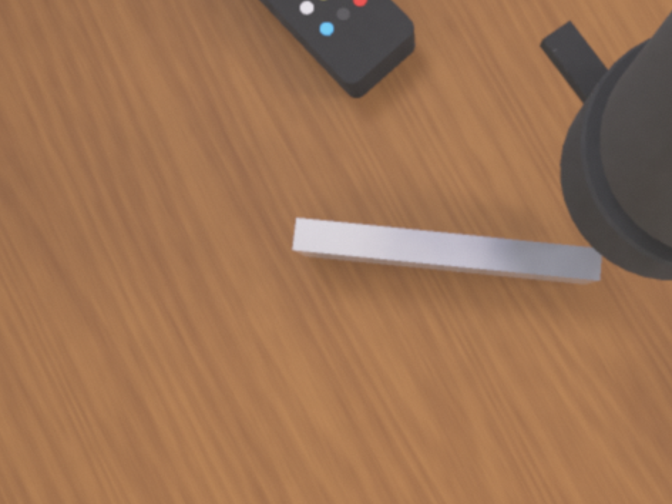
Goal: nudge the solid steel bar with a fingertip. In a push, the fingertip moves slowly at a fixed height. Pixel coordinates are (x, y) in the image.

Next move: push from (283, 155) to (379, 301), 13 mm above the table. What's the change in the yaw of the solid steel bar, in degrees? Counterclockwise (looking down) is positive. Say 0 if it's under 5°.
34
